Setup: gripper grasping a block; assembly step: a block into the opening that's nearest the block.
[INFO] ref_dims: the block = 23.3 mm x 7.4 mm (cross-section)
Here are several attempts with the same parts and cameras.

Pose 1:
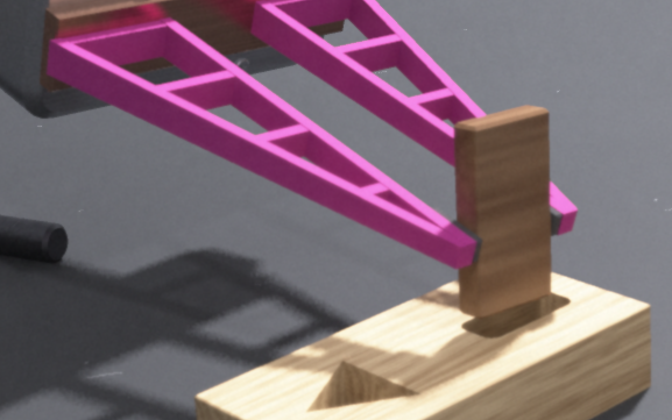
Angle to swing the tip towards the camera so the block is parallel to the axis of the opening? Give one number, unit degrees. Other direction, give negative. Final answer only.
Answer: -5
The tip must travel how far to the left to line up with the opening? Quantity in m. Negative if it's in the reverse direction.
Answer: -0.002
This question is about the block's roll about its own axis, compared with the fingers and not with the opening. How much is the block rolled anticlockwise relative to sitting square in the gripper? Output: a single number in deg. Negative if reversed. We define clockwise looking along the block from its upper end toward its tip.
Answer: -1
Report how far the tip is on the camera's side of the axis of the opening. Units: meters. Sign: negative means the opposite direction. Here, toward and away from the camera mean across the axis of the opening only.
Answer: 0.003
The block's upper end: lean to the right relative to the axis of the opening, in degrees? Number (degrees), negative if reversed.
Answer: 1
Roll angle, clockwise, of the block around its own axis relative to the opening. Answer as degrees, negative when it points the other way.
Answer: 1

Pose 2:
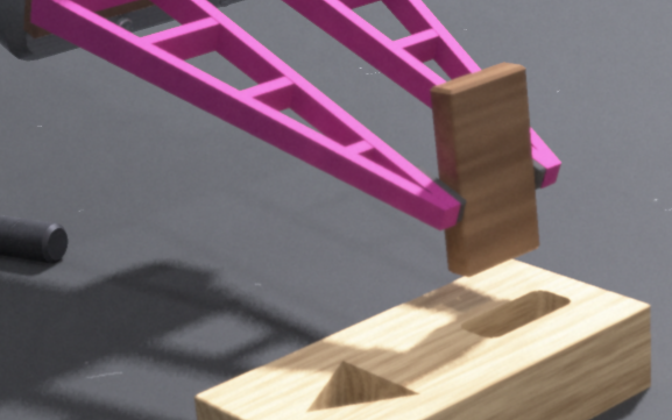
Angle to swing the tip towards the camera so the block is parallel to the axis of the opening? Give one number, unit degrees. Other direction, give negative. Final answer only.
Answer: -2
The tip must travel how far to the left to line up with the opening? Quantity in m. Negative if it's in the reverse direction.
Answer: -0.004
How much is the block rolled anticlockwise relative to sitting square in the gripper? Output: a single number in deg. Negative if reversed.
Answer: -2
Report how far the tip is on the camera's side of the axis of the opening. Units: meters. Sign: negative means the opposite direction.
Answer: -0.006
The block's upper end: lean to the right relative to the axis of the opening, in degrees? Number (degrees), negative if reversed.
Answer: -2
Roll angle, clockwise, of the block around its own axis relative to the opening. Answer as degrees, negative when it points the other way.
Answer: 1

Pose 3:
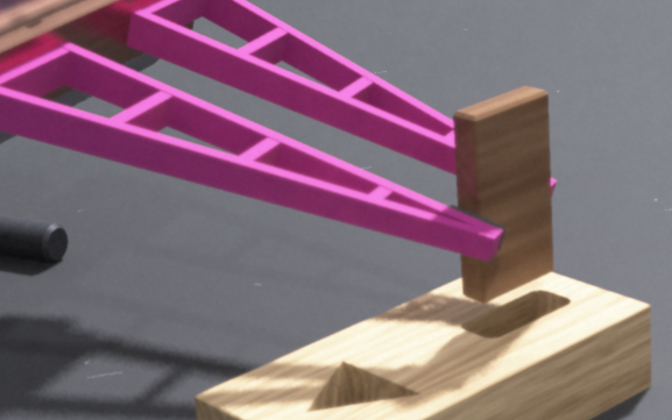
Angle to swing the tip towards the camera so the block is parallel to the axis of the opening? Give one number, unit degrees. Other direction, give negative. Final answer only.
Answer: 0
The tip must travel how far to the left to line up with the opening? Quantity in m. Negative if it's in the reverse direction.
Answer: -0.002
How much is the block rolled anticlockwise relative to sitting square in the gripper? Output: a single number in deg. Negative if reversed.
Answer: -22
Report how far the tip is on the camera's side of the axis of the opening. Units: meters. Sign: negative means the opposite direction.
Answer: 0.000
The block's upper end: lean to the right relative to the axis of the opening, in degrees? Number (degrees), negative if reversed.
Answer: 0
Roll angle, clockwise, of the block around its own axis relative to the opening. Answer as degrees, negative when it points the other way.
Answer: 0

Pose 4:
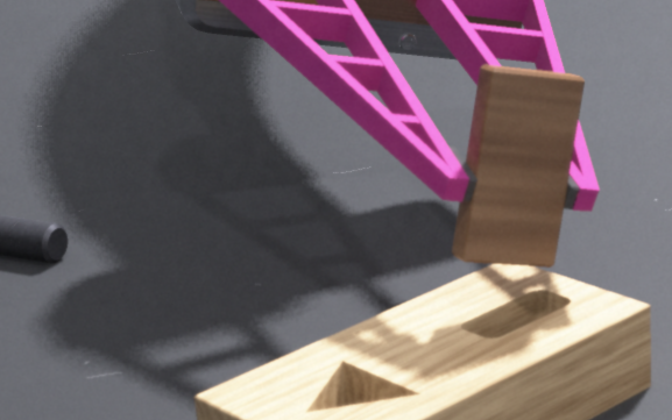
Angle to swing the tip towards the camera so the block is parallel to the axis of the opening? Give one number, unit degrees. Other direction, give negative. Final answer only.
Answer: -12
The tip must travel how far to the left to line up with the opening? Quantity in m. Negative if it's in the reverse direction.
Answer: -0.003
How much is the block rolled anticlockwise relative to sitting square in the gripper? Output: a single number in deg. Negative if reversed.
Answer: 0
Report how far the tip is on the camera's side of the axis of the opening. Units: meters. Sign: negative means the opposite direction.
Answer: -0.003
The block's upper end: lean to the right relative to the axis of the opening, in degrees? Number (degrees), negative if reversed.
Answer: 11
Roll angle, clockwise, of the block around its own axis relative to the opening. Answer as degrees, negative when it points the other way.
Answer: 22
